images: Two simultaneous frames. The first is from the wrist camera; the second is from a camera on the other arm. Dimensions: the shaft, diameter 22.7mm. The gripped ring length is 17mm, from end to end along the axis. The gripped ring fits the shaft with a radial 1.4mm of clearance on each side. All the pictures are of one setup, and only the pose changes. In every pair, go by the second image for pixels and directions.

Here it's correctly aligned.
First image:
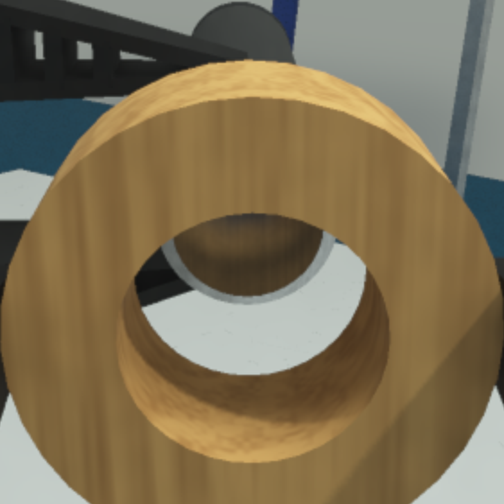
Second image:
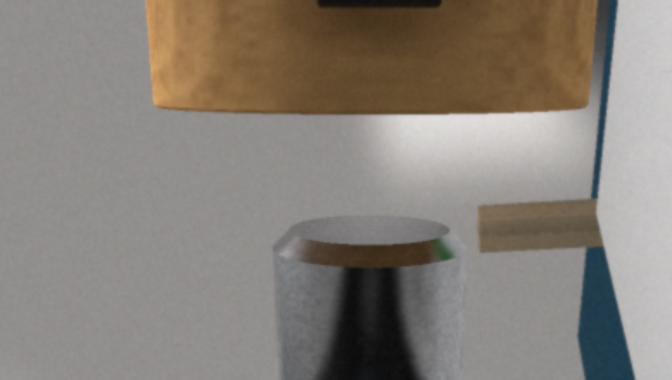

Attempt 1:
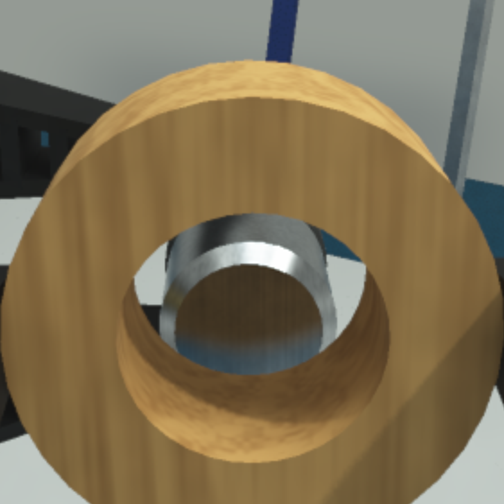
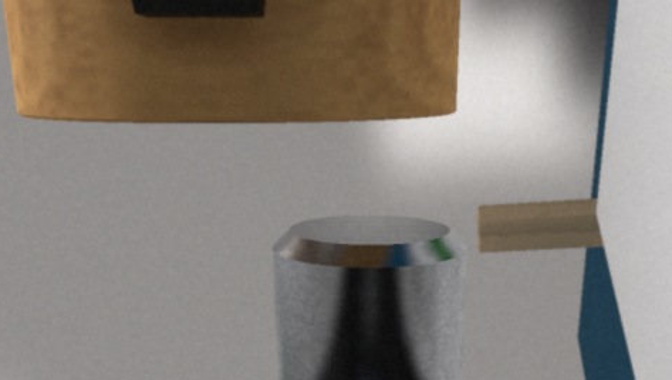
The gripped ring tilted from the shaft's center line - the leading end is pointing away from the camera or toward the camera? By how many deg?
0 degrees

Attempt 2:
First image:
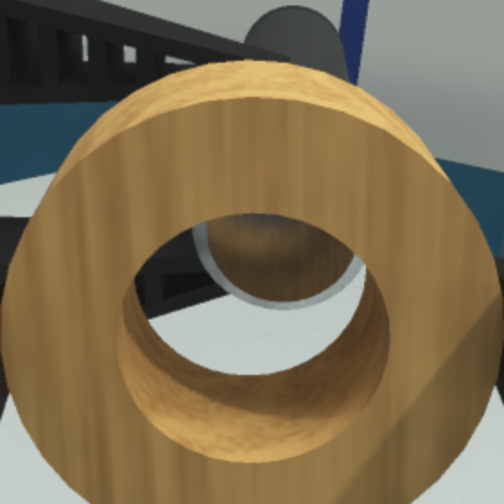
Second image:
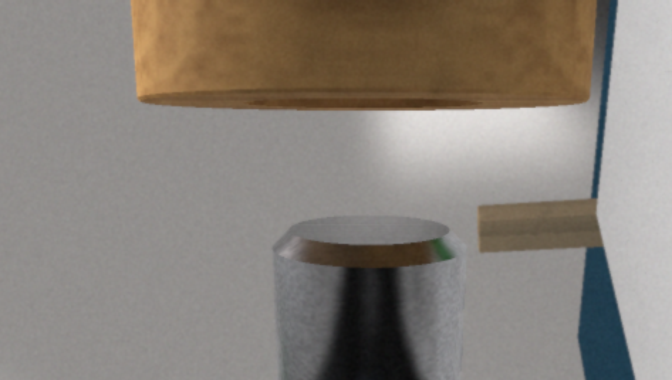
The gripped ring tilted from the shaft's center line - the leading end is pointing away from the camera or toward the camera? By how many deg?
Toward, 4 degrees
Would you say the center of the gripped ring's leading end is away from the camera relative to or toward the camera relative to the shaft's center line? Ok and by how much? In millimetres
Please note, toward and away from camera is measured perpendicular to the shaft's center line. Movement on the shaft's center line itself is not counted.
Toward, 3 mm

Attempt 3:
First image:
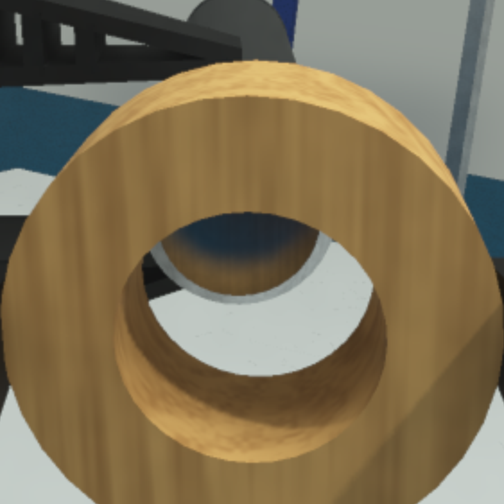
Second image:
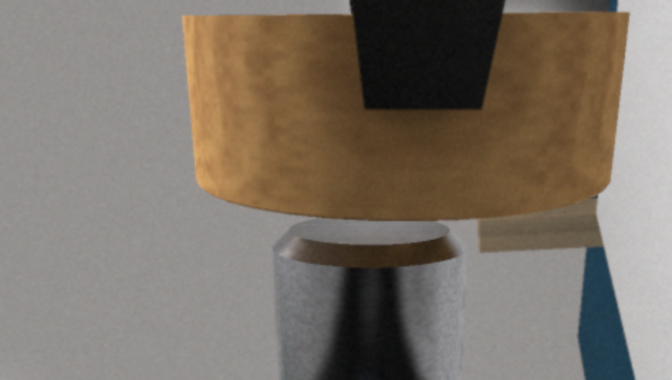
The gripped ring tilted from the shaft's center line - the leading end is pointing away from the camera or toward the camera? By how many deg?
Away, 4 degrees
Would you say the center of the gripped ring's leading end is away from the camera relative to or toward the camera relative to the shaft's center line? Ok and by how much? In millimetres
Away, 2 mm

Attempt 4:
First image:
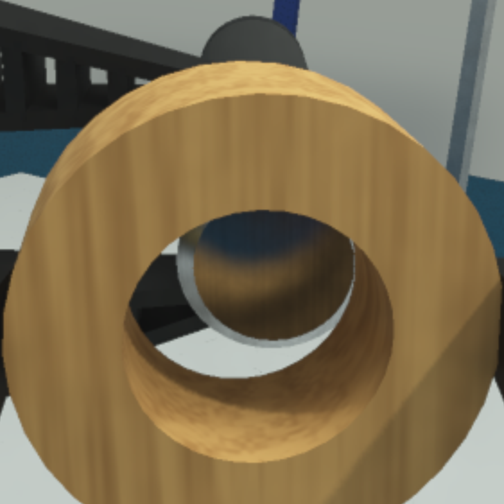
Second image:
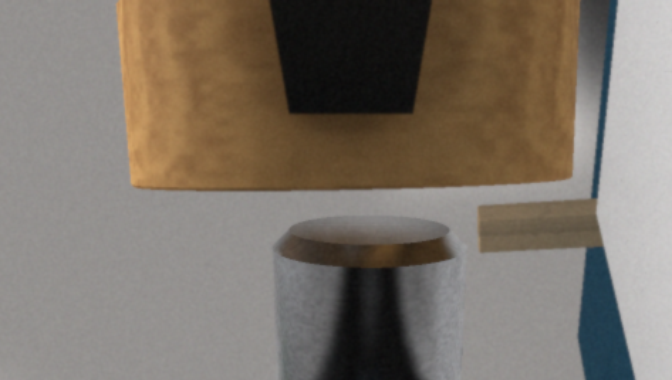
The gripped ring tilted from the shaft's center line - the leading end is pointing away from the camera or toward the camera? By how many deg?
Toward, 5 degrees
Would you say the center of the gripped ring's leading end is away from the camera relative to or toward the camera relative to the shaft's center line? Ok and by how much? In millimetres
Toward, 4 mm

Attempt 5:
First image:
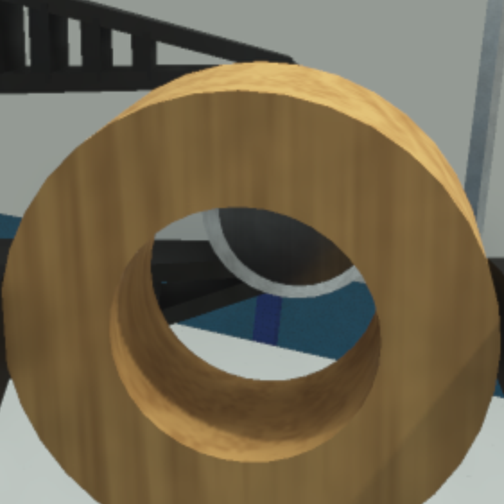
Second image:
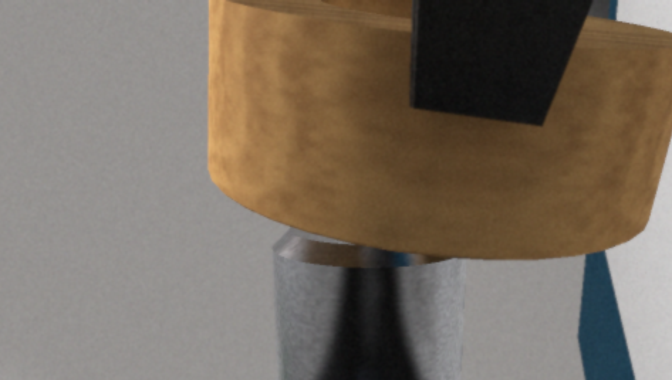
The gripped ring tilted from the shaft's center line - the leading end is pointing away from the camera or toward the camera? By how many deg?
Away, 8 degrees
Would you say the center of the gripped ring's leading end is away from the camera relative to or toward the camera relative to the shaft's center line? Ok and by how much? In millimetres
Toward, 4 mm
